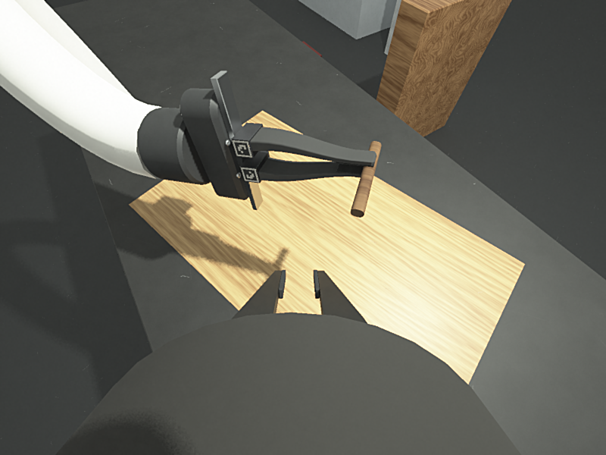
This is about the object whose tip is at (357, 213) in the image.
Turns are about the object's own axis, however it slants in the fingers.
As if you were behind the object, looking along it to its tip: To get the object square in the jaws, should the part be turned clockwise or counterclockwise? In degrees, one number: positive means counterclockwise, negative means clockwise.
-9

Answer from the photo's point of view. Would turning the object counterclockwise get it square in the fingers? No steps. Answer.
Yes
